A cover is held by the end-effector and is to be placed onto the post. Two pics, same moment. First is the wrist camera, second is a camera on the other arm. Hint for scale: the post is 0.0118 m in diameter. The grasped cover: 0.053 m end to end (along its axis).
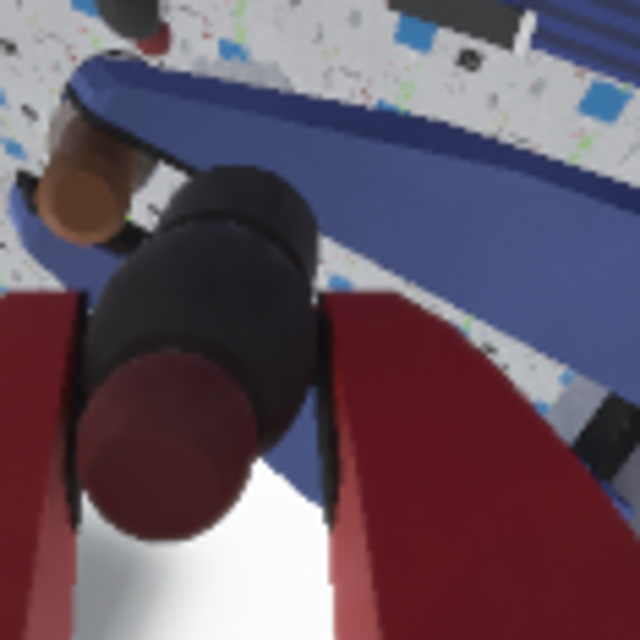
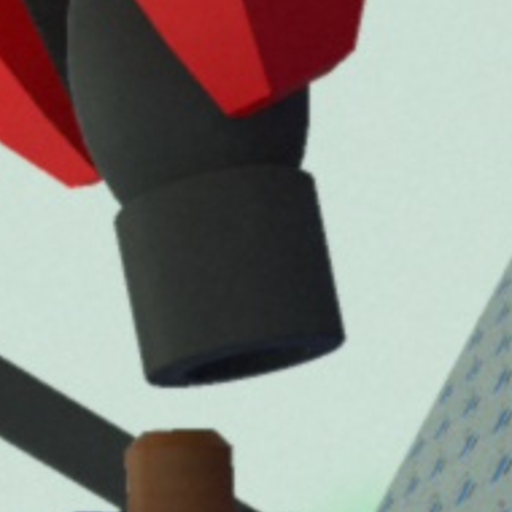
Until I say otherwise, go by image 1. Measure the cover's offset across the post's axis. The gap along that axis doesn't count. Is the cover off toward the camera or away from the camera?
away from the camera

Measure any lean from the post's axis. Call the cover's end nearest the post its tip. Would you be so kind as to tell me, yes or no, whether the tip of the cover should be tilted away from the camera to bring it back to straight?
Yes

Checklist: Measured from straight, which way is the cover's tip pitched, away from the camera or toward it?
The tip is pitched 5° toward the camera.

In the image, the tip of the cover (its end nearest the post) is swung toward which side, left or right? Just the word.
right

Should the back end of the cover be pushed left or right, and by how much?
Right, 8°

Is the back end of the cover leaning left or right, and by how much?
Left, 8°

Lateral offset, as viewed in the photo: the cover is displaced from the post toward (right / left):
Right

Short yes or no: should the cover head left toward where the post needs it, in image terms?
Yes

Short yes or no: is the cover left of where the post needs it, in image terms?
No
